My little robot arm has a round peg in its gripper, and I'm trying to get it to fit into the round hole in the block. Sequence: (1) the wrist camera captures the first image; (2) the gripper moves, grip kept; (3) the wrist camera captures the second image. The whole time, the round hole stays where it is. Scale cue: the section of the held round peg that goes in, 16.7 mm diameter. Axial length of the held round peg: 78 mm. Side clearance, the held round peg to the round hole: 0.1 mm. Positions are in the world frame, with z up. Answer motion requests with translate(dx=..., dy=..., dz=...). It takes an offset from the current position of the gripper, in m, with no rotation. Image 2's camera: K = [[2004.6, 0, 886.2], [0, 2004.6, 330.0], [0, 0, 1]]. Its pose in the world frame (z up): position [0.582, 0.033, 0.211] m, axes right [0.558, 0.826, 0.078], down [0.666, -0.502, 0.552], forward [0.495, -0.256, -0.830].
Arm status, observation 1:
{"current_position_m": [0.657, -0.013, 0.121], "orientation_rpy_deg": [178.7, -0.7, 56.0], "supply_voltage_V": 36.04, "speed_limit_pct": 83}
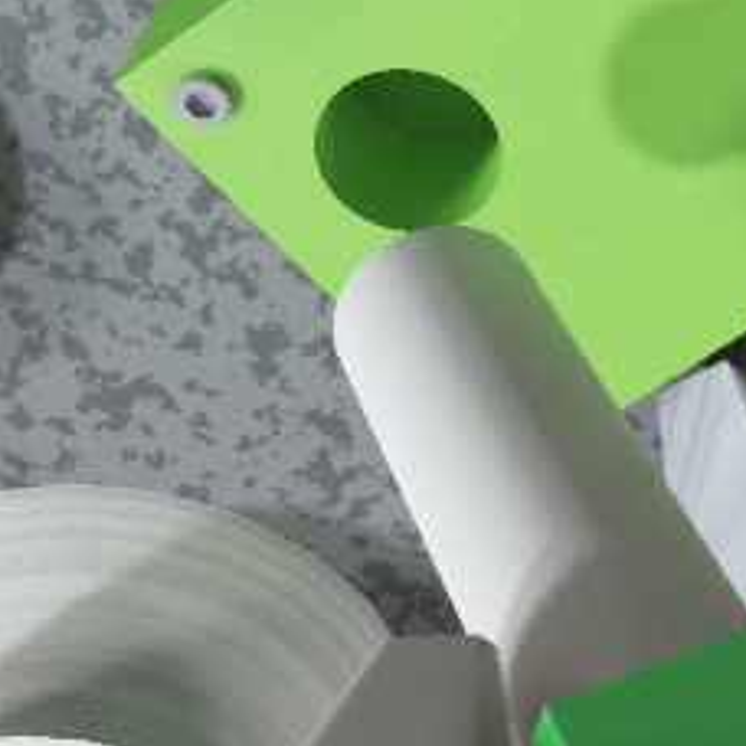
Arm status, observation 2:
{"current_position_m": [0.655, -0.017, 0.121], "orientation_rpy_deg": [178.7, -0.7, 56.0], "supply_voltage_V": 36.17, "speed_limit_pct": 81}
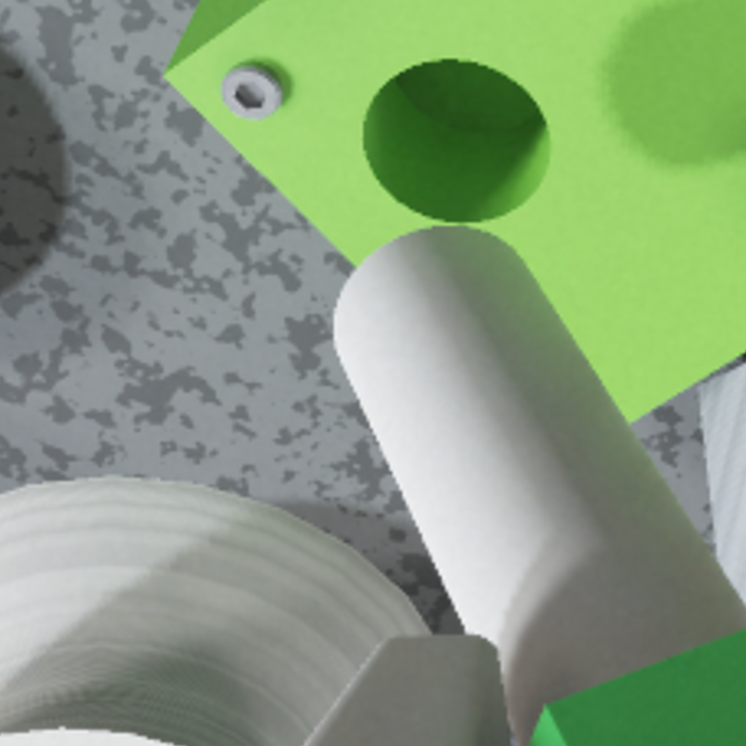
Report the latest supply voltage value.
36.17 V

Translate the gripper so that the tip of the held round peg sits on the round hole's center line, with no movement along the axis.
translate(dx=-0.002, dy=0.001, dz=0.000)
